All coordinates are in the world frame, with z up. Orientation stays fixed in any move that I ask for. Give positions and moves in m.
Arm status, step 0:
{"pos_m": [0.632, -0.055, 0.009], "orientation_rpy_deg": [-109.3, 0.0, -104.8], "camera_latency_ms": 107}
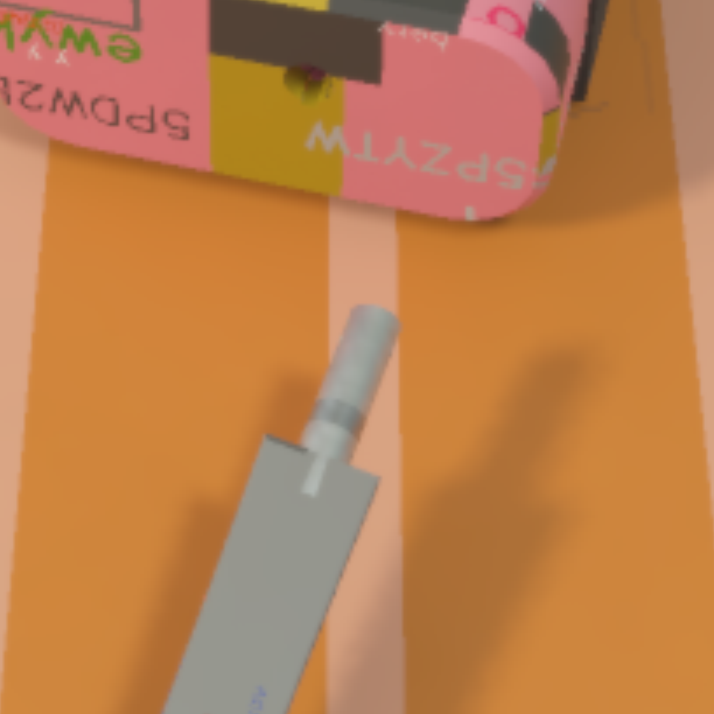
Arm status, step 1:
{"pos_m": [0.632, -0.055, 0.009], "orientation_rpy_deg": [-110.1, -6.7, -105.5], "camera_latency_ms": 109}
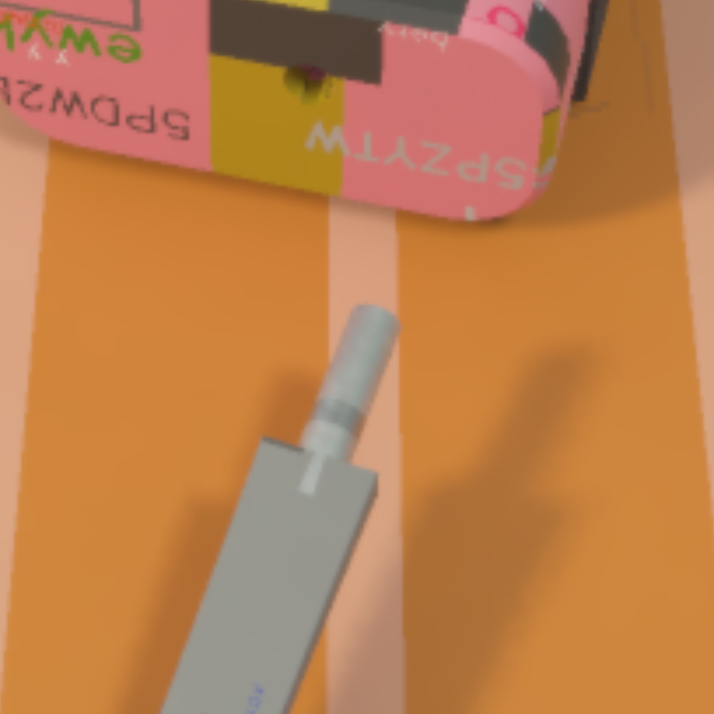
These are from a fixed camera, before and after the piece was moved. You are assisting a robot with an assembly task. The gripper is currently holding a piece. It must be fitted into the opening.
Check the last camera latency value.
109 ms
